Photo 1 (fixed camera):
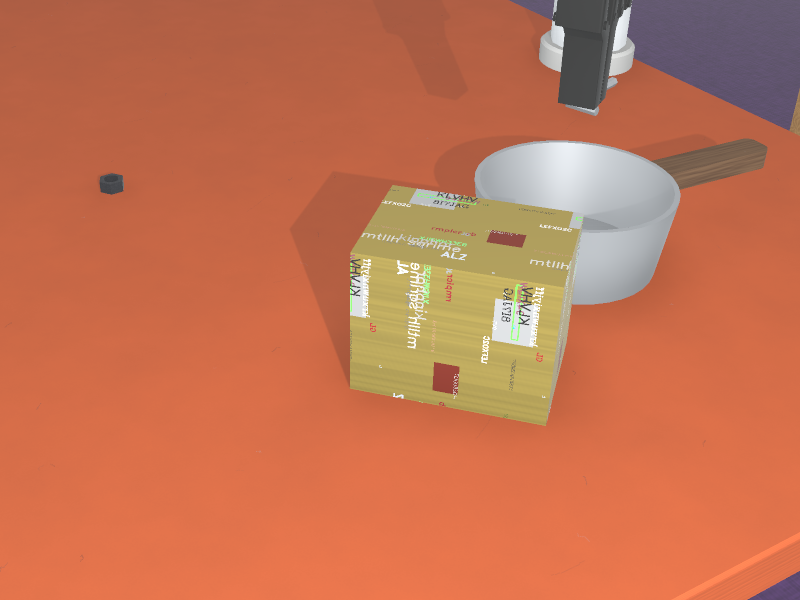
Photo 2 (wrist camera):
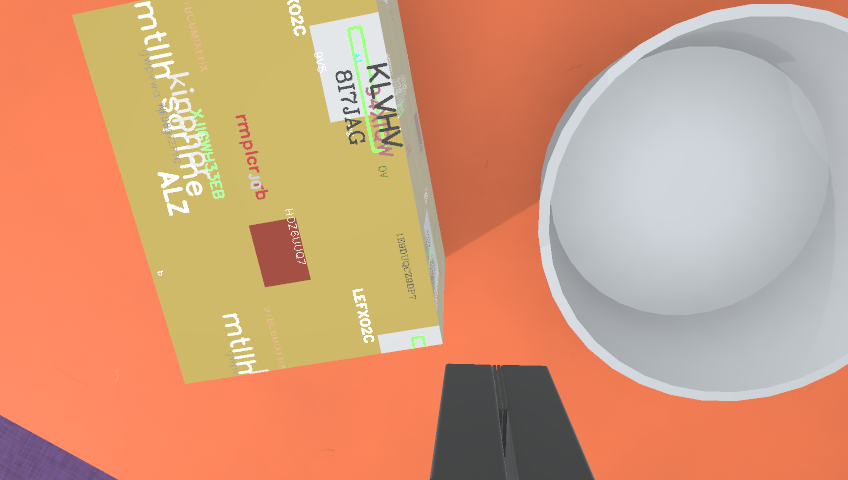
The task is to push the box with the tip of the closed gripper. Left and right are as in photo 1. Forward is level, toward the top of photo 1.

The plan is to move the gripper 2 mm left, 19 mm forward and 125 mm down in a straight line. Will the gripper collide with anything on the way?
Yes.
